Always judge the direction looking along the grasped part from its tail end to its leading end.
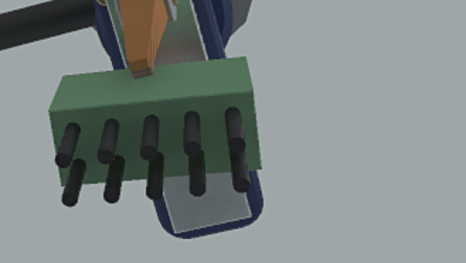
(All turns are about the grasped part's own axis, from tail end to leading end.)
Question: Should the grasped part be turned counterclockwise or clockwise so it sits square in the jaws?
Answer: clockwise
